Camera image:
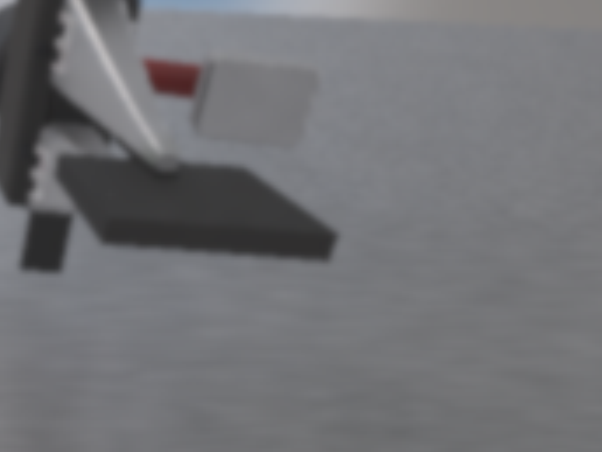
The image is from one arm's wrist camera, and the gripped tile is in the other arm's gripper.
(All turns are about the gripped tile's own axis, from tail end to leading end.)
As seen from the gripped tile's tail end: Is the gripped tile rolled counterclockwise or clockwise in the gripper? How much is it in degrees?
0°
